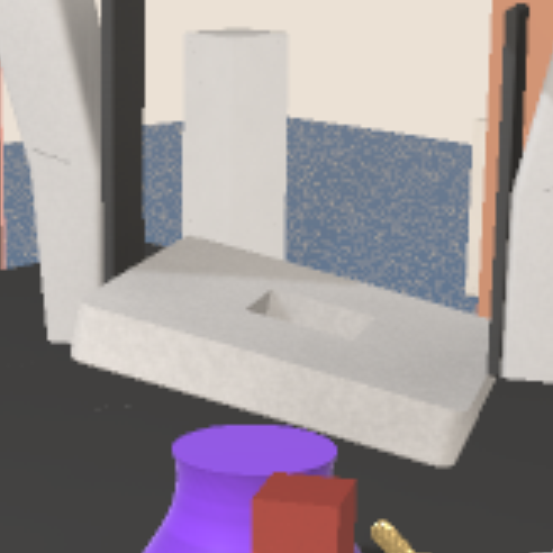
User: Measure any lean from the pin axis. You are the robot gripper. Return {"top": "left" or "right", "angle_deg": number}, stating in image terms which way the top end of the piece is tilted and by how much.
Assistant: {"top": "right", "angle_deg": 12}
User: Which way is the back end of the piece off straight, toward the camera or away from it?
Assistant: Toward the camera, by 2°.
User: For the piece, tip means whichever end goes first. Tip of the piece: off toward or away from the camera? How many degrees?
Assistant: Away, 2°
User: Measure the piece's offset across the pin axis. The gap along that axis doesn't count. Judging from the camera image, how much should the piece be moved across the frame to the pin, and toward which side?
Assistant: 1 mm toward the right
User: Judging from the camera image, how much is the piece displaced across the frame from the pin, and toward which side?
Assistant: 1 mm toward the left
